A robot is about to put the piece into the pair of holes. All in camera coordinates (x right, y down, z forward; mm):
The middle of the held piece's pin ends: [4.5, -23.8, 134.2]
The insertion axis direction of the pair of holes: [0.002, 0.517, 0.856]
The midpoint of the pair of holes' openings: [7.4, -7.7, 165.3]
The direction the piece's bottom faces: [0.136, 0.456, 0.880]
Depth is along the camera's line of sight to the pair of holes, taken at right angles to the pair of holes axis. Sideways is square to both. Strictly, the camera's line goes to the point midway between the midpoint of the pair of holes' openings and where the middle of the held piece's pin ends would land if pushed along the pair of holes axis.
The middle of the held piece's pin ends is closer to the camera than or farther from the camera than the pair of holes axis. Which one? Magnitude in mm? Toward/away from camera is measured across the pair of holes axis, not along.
2.5 mm closer
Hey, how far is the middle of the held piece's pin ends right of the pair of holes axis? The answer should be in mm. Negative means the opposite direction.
-2.7
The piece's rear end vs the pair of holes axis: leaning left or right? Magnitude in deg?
7 degrees left
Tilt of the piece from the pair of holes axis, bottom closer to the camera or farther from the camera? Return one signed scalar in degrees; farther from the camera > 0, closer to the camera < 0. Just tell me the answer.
4
